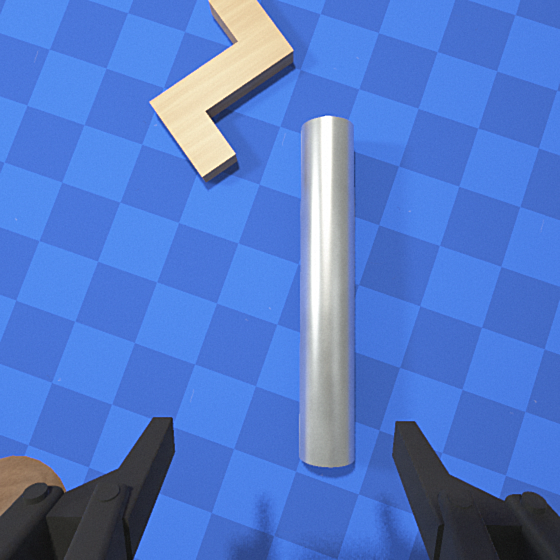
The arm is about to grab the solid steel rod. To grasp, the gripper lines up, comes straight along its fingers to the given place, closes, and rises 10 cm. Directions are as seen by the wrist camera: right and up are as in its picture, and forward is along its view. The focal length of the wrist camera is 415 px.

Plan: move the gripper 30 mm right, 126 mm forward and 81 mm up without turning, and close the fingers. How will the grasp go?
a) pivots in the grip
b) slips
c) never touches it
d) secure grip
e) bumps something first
b
